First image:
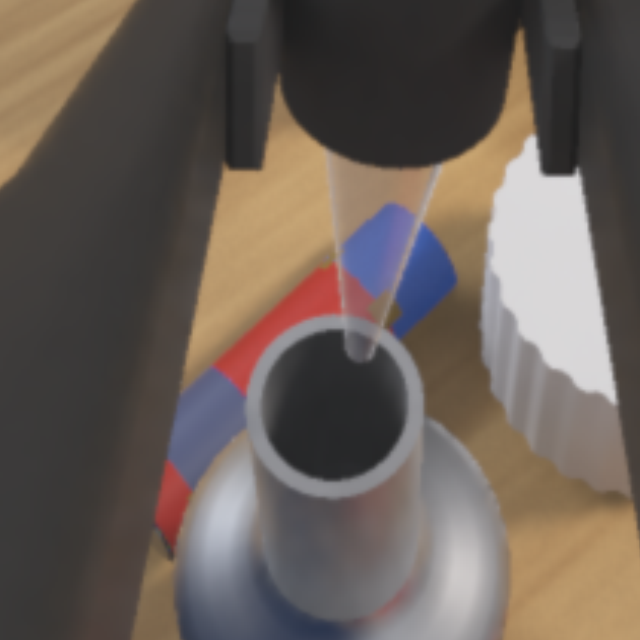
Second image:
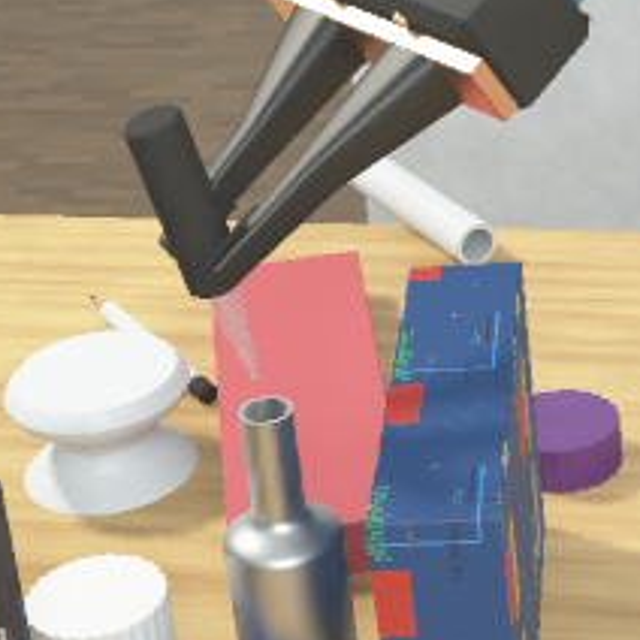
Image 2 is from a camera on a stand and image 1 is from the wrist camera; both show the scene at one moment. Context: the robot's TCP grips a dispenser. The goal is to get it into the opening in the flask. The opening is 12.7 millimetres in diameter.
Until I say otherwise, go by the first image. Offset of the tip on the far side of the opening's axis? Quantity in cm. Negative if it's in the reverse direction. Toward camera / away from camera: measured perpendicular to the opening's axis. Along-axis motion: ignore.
0.01
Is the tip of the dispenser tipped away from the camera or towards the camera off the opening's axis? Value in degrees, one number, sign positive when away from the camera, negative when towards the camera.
-11.2
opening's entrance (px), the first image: [334, 402]
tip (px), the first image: [359, 350]
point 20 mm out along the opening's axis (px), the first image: [329, 299]
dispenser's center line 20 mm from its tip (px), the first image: [379, 188]
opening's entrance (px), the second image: [265, 410]
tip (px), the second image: [256, 376]
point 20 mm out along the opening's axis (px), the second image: [256, 347]
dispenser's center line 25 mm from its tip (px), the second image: [225, 302]
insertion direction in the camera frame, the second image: [0.08, 0.91, 0.40]
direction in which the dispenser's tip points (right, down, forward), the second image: [0.28, 0.85, 0.44]
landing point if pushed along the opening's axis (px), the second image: [260, 407]
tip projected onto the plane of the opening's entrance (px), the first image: [360, 400]
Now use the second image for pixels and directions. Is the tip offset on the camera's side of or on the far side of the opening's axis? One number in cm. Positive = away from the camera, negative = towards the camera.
0.18
